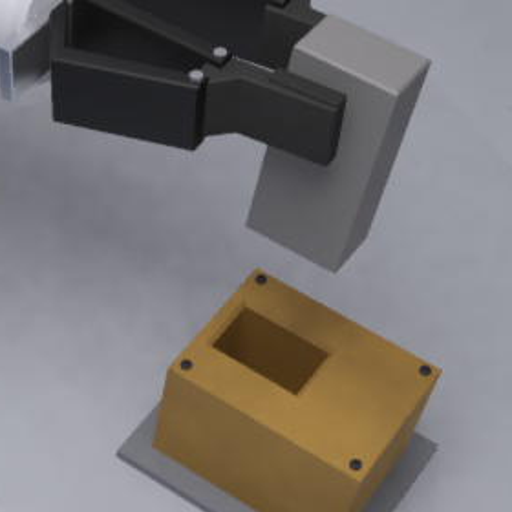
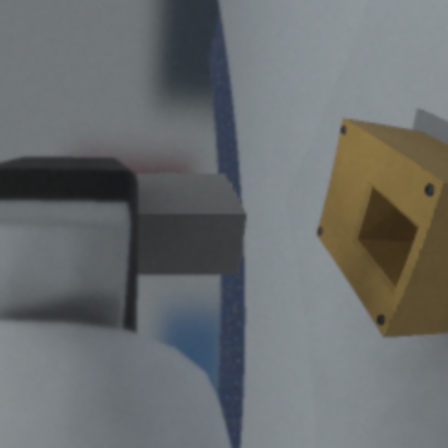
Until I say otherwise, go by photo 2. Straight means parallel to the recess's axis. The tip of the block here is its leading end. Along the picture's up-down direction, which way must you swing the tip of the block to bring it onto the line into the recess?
Downward
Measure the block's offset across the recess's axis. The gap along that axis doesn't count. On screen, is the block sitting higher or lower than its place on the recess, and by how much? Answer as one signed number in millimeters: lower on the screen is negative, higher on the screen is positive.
+2.0 mm
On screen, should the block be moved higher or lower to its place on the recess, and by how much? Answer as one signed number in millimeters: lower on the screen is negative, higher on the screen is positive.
-2.0 mm
